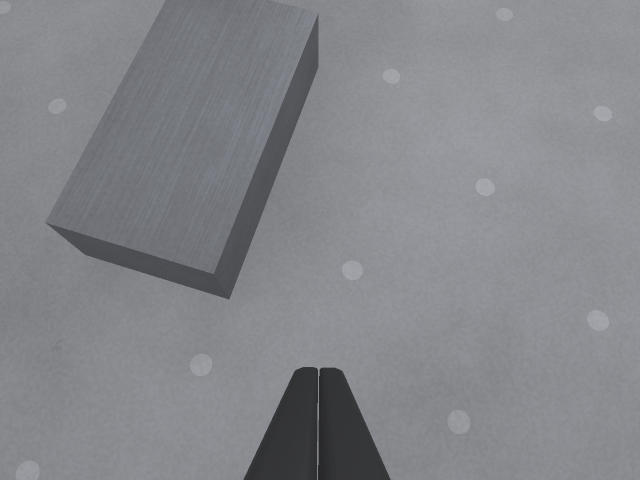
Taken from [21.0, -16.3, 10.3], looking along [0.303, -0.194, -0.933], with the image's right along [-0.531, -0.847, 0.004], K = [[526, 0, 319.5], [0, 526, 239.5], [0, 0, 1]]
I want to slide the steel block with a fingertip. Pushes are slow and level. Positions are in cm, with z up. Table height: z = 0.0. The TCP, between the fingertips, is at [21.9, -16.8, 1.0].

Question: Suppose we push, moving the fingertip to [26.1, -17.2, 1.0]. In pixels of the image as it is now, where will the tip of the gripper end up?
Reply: [223, 181]

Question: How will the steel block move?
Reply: It slides, and turns clockwise by about 15° (seen from above).
